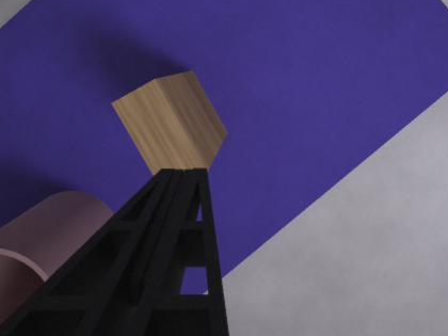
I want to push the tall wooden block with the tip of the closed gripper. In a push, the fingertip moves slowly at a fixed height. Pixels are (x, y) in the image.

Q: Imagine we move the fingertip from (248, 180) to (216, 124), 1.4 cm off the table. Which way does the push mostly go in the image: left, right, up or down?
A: up

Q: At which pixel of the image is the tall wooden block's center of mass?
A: (181, 120)

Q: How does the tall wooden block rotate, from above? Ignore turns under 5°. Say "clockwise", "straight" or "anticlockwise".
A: anticlockwise
